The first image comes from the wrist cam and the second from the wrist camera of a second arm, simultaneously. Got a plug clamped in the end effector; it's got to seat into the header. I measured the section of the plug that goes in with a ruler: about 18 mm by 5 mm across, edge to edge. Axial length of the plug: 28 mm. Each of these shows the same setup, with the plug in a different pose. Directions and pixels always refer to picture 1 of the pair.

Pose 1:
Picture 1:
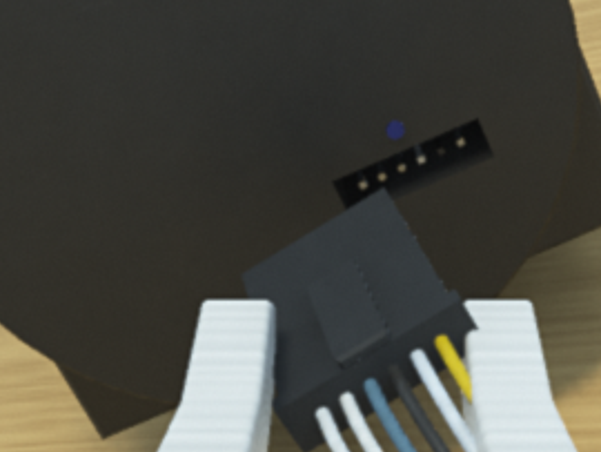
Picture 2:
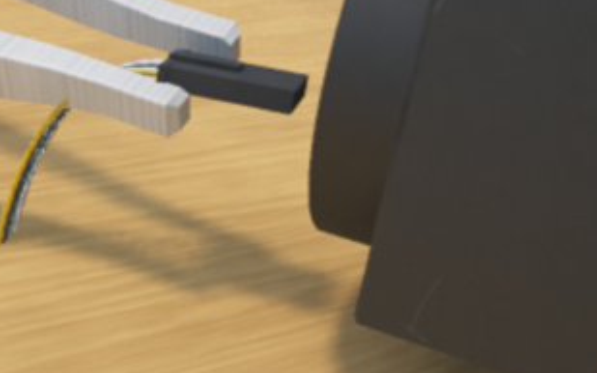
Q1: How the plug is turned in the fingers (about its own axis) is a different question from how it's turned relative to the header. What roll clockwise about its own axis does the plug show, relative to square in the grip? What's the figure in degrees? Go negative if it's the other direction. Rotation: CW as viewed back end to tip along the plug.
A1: -29.0
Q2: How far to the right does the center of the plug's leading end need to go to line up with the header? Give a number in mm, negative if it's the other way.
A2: 12
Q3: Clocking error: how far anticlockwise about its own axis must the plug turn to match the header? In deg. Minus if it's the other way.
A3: -5.4
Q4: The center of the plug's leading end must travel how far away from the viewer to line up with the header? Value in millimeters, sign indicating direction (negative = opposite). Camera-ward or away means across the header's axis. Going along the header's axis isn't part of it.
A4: -1
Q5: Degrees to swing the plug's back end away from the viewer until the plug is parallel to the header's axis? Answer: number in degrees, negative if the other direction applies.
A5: 0.1

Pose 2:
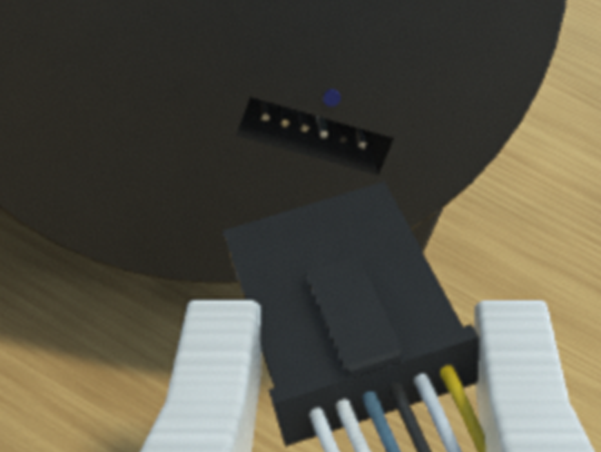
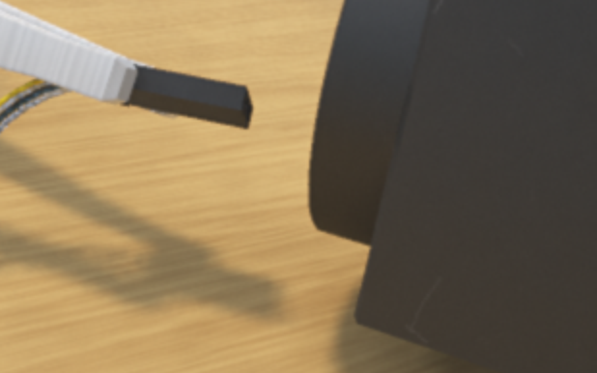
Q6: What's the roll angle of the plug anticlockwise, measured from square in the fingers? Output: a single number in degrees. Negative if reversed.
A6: 10.0
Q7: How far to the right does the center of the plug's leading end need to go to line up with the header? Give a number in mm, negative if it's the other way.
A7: 3
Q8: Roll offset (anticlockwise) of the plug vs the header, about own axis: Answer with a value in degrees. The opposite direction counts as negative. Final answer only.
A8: 31.7
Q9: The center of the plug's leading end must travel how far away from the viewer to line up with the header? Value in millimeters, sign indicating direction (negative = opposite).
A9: 0
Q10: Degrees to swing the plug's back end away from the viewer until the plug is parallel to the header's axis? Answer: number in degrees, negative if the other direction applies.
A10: -5.1

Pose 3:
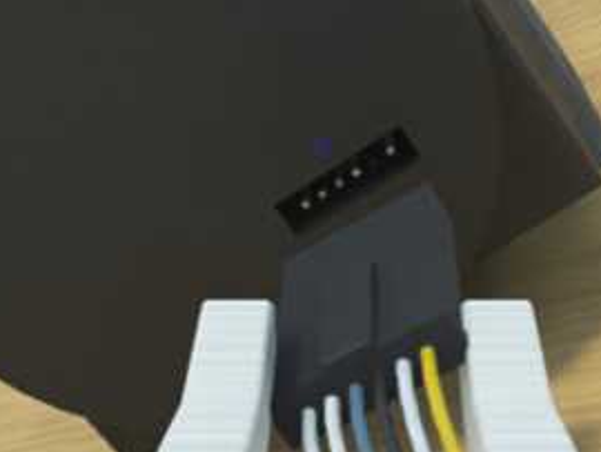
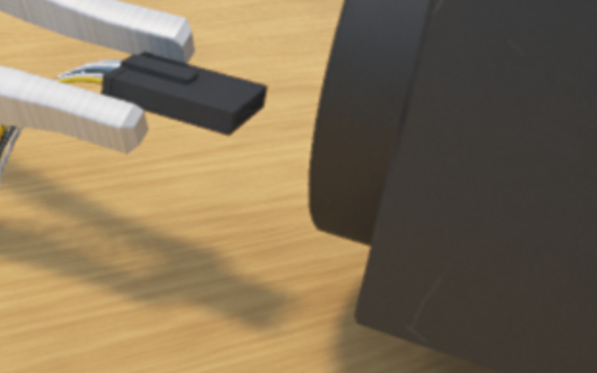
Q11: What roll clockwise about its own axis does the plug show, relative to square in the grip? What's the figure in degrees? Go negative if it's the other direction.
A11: -31.4
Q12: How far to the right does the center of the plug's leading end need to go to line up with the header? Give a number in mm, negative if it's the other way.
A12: -2
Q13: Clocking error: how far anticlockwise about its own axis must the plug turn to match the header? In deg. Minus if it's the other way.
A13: 2.7
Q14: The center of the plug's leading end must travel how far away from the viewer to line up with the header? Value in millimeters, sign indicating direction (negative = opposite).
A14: 1
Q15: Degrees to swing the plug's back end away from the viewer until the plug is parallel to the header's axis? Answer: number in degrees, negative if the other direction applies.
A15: -1.3

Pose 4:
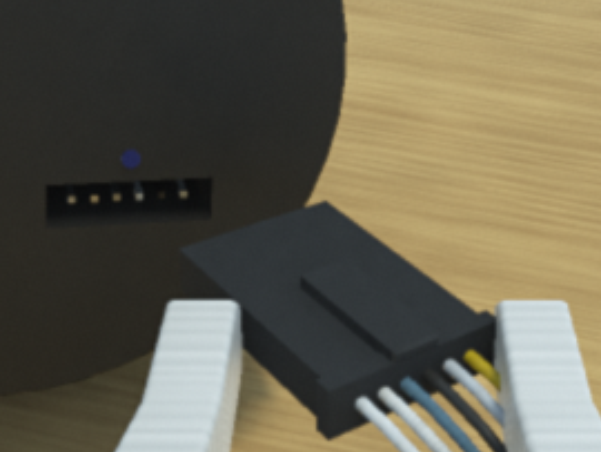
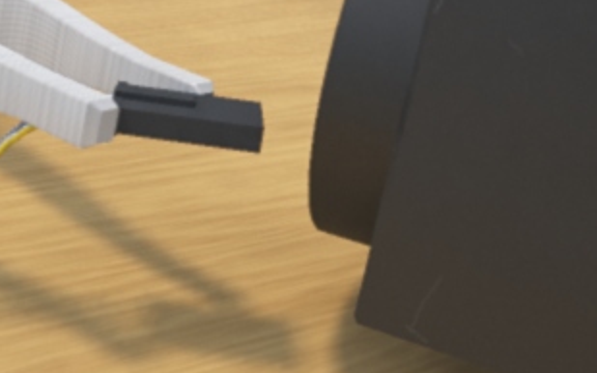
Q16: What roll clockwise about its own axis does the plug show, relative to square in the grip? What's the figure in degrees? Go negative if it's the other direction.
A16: 1.6
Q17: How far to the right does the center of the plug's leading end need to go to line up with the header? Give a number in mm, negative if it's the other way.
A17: -11
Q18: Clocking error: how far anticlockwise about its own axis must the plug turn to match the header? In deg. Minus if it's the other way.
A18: -4.8
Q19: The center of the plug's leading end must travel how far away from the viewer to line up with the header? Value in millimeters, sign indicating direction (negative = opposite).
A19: -3
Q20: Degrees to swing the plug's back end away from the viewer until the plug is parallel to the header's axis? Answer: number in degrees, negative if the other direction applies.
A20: -7.5

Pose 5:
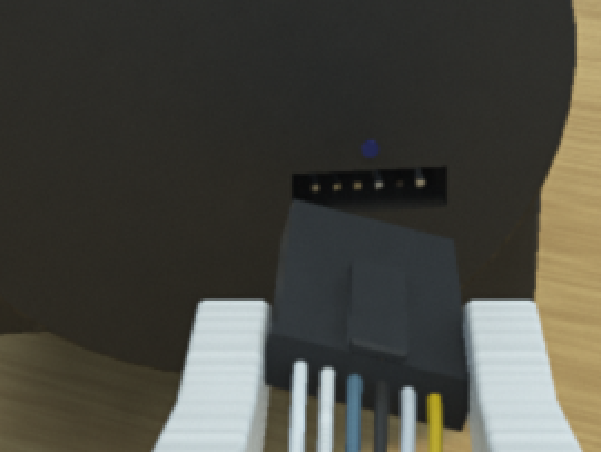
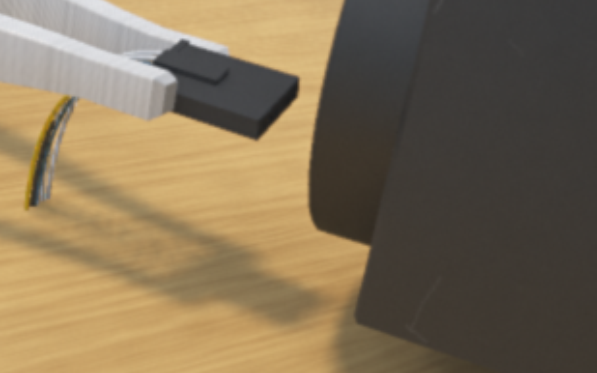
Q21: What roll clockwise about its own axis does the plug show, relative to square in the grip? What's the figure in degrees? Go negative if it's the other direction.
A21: 15.9
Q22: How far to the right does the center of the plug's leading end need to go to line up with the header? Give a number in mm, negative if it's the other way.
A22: 2
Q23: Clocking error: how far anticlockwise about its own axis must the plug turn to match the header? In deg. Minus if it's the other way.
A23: 15.9
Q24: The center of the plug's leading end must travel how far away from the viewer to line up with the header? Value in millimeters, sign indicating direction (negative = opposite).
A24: 1
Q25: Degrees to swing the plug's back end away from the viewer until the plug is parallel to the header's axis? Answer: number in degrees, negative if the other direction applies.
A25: 1.8

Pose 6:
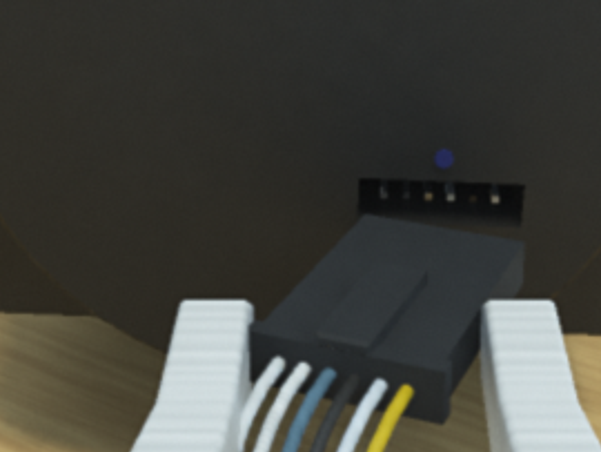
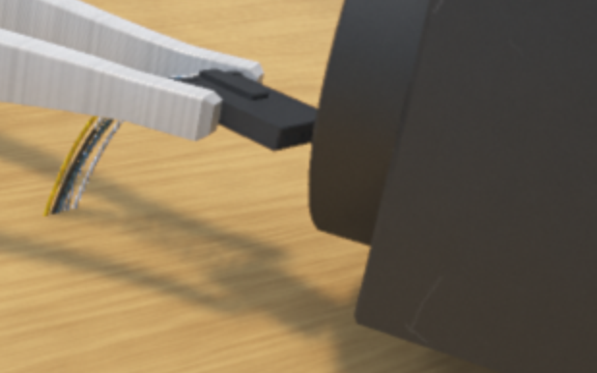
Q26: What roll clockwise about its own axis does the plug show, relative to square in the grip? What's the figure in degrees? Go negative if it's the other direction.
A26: 0.3
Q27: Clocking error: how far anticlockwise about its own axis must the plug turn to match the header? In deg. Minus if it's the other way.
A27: -2.5
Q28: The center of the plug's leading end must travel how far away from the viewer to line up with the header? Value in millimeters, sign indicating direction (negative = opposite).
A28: -2
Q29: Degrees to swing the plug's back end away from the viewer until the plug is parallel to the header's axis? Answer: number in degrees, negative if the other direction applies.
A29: 4.2
